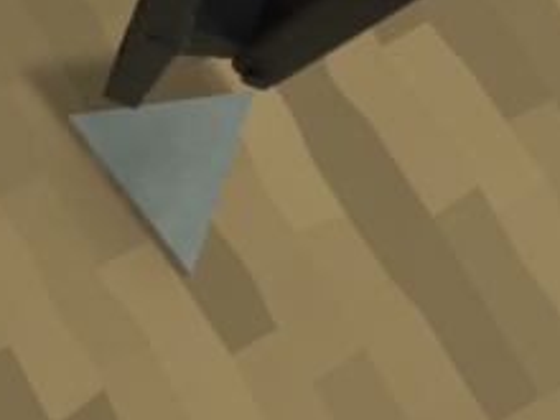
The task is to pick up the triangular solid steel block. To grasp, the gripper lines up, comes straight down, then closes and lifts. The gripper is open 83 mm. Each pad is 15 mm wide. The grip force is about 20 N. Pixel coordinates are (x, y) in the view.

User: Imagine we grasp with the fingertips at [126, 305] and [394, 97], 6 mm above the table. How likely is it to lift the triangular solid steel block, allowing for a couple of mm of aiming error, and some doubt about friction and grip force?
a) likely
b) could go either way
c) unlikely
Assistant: b
